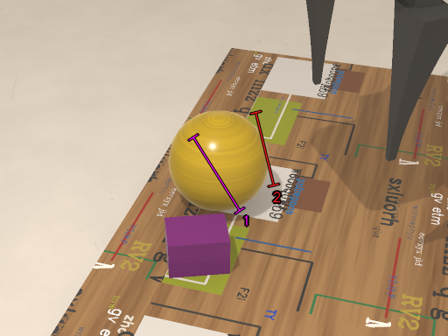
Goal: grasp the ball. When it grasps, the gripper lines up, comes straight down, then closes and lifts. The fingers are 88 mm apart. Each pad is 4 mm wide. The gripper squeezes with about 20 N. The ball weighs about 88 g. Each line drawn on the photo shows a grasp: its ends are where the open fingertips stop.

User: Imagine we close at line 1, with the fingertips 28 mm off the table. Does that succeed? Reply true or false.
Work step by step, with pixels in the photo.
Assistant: Open fingertips: (193, 137) and (239, 210)
Way in: clear.
The fingers overlap it by 37 mm from their tips.
Width at the pads: 64 mm
Once gripped, the pads press on it about 10° from head-on.
Weight: about 88 g
Center of mass: (218, 160), 5 mm horizontally from the middle of where it's gripped
The pads can hold that.
Answer: true
